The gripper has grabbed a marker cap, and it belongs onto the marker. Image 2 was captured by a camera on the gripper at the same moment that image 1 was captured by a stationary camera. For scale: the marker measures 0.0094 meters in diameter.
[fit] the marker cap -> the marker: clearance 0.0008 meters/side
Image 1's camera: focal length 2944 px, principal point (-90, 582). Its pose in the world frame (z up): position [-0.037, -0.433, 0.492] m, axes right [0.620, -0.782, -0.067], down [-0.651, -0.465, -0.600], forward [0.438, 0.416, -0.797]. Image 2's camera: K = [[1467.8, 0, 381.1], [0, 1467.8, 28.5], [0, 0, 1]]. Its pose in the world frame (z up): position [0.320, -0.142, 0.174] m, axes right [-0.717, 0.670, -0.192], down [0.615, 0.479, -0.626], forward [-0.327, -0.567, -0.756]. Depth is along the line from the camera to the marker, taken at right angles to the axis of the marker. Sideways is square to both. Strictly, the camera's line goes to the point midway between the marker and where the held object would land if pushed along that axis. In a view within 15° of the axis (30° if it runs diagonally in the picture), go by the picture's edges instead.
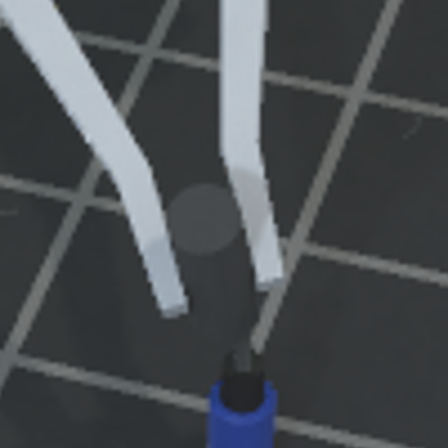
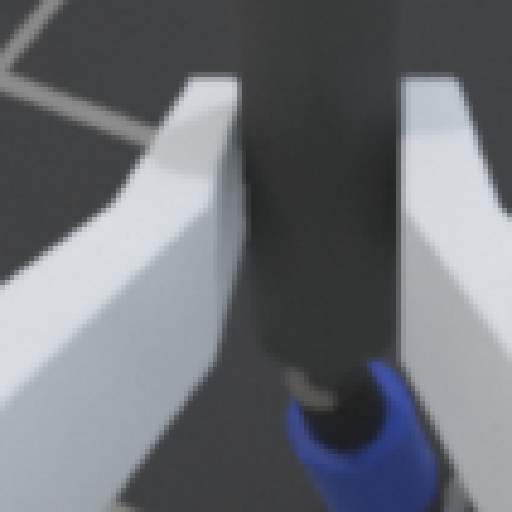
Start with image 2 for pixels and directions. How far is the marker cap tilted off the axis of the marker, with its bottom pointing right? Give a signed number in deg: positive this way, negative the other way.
-16
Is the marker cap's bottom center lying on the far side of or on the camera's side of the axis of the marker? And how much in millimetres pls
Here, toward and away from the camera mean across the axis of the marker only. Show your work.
Image 2: bottom at (327, 321), marker at (311, 340)
Image 1: bottom at (226, 311), marker at (244, 341)
Let g be the gap along the axis, d the offset away from image 2's camera, and s the offset to the right in image 2
s ≈ 2.2 mm
In image 2 it looks 0.9 mm out along the axis: 0.51 g + 0.86 d - 0.01 s = 0.9
In image 1 it looks 5.9 mm out along the axis: 0.66 g - 0.59 d - 0.46 s = 5.9
Solving: g = 7.5 mm, d = -3.4 mm
Answer: 3.4 mm to the camera's side
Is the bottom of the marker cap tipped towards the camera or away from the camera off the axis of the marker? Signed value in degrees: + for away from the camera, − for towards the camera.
-12
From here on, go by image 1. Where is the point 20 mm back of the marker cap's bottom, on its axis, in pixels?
(216, 270)
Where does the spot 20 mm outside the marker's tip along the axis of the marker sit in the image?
(246, 273)
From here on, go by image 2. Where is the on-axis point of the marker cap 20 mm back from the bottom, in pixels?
(321, 158)
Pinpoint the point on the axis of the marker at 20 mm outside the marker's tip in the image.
(261, 238)
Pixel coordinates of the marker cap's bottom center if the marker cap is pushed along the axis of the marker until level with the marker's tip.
(343, 356)
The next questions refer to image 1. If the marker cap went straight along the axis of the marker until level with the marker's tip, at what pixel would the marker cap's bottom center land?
(225, 336)
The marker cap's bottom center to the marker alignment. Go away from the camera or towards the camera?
towards
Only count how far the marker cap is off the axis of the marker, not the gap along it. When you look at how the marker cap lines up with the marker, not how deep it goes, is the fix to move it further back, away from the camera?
No
